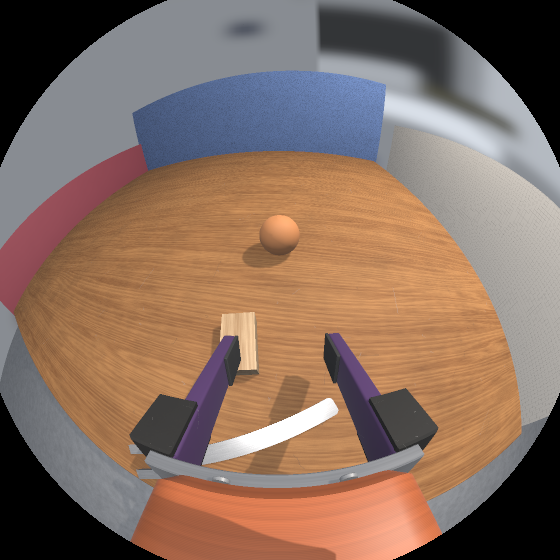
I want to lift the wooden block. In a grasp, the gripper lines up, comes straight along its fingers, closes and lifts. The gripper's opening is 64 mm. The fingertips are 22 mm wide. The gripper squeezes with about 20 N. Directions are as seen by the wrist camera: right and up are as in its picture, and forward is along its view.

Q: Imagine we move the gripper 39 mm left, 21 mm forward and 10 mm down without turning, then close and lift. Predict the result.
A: It's held firmly, and lifts cleanly.

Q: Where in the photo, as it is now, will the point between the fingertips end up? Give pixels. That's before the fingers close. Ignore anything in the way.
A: (237, 349)

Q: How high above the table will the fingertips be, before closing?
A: 15 mm

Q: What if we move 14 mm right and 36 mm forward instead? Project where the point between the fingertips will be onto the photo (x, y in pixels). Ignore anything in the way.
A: (296, 334)
